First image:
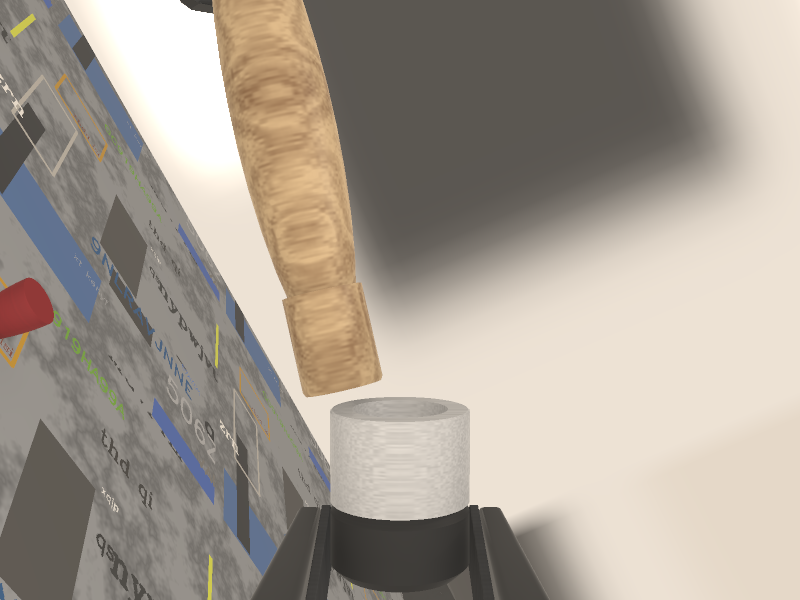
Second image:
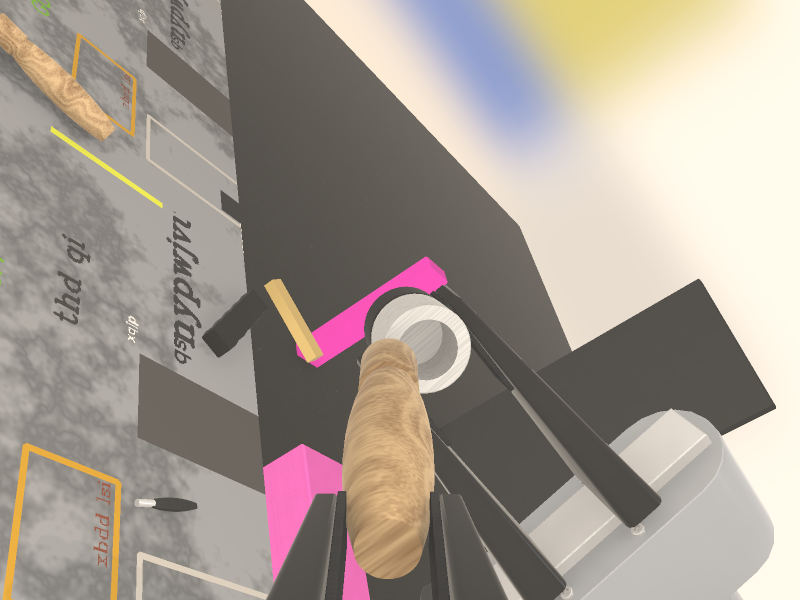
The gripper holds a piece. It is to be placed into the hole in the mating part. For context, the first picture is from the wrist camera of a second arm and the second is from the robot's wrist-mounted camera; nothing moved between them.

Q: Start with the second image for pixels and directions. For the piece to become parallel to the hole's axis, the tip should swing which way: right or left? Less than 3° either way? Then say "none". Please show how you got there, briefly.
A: Tip at [389, 363]
50 mm back along its center line: [388, 446]
If it were straight, that would be at [438, 426]
The difference has a component of 48.6 px left
At about 4.47 px/mm, that's 48.6 / 4.47 = 10.9 mm
Its back end leans asin(10.9 / 50) = 13° that way, so its tip points right
=> left
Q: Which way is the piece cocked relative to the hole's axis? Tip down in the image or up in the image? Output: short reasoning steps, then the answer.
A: Tip at [389, 363]
50 mm back along its center line: [388, 446]
If it were straight, that would be at [438, 426]
The difference has a component of 17.8 px down in the image
At about 4.34 px/mm, that's 17.8 / 4.34 = 4.1 mm
Its back end leans asin(4.1 / 50) = 5° that way, so its tip points up in the image
=> up
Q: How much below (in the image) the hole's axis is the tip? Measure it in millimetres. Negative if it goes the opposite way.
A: 2.4
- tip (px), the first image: [343, 387]
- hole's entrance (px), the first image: [400, 408]
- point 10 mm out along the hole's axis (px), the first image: [400, 354]
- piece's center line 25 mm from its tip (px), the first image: [314, 259]
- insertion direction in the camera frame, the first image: [0.00, 1.00, 0.06]
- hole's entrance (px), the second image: [427, 350]
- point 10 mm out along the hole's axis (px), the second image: [437, 359]
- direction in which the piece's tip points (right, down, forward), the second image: [-0.01, -0.29, 0.96]
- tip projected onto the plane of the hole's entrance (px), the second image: [386, 361]
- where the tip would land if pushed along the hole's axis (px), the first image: [343, 403]
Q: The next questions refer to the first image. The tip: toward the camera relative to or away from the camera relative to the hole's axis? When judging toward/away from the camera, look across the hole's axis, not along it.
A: away
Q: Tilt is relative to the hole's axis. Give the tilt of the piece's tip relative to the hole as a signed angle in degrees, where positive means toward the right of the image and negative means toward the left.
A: +13°
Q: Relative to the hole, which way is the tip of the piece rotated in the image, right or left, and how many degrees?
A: Right, 13 degrees
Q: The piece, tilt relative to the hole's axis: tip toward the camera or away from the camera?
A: toward
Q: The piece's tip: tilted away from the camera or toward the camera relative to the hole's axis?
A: toward
